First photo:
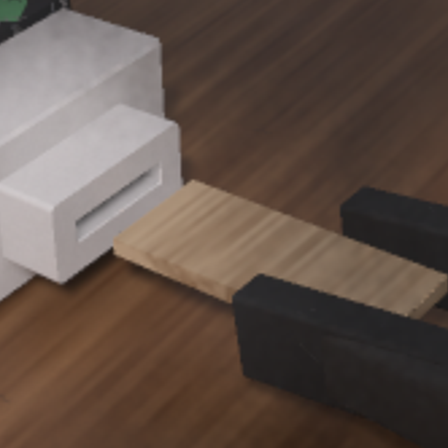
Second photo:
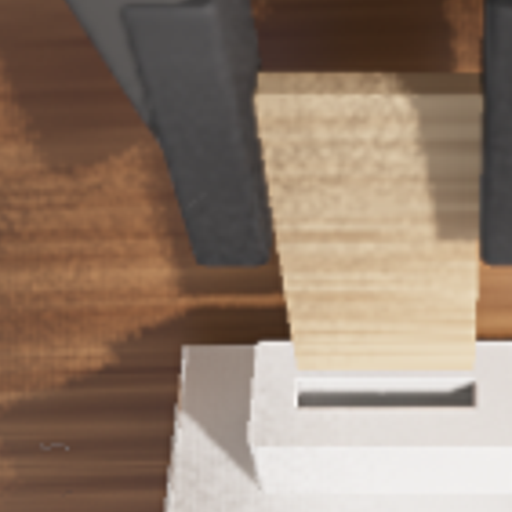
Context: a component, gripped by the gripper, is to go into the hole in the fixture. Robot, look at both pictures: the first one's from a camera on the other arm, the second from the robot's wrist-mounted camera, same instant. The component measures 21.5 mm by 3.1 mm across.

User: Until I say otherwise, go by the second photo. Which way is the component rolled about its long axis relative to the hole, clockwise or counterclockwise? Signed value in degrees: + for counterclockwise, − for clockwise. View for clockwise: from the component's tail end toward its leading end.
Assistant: 0.0
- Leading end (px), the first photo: [153, 215]
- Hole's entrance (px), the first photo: [120, 201]
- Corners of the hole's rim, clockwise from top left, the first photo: [76, 221], [159, 162], [161, 181], [78, 241]
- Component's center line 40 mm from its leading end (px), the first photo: [359, 297]
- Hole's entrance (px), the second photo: [386, 392]
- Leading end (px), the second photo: [386, 361]
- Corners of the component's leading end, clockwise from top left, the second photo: [298, 350], [474, 350], [474, 372], [297, 372]
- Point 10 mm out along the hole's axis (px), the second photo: [383, 349]
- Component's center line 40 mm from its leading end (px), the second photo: [372, 147]
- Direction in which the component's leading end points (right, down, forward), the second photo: [0.00, 0.56, 0.83]
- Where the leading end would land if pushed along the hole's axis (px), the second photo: [388, 392]
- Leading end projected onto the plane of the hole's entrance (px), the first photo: [119, 202]
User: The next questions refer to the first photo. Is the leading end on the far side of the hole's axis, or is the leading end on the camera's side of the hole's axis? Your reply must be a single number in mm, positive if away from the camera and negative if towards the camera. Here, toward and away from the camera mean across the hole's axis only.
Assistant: -0.2
